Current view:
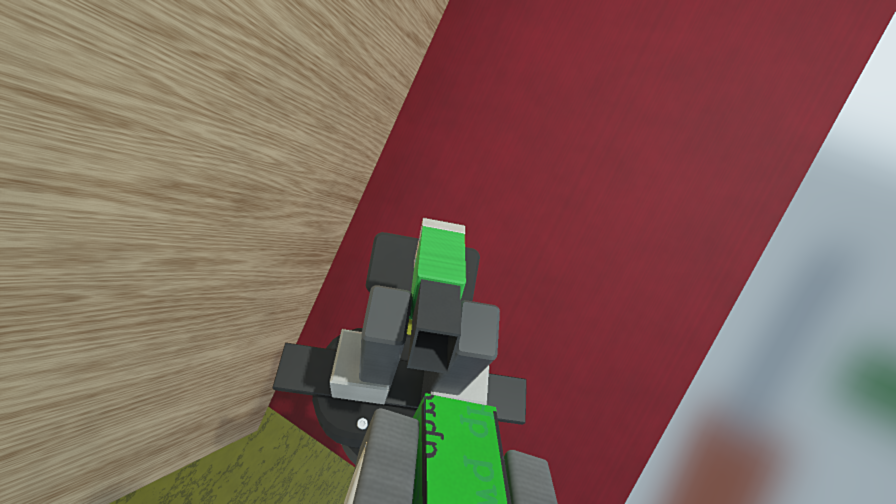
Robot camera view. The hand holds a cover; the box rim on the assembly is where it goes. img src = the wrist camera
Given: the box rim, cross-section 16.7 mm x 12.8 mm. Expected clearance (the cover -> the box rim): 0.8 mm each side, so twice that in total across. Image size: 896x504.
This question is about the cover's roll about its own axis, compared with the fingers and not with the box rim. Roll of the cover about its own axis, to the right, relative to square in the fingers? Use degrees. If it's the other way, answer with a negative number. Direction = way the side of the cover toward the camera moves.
1
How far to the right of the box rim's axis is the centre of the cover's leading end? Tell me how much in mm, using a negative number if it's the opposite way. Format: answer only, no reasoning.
3.8
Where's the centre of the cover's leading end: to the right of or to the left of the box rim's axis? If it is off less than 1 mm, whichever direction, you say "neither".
right
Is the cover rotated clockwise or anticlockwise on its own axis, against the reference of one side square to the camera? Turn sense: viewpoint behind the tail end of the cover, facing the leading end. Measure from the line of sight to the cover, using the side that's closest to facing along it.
clockwise
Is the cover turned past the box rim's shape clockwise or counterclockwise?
clockwise
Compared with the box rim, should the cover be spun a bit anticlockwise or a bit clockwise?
anticlockwise
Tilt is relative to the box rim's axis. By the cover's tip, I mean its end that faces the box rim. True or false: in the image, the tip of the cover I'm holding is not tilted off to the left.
False
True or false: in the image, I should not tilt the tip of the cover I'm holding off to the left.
True
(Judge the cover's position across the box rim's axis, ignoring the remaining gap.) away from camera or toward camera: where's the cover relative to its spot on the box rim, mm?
toward camera, 4.1 mm
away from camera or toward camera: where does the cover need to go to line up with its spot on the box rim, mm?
away from camera, 4.1 mm
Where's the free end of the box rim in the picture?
(433, 351)
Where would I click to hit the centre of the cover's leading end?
(445, 426)
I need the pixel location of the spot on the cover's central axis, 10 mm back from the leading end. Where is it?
(447, 466)
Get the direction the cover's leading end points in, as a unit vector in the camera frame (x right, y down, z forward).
[-0.06, -0.57, 0.82]
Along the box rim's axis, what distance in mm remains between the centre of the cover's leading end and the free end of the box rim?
27.8 mm
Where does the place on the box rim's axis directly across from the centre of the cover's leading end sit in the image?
(428, 436)
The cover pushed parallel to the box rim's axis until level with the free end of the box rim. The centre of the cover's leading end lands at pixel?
(446, 341)
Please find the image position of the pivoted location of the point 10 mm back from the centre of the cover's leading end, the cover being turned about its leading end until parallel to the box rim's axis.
(444, 466)
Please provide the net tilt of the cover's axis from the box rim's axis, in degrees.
4
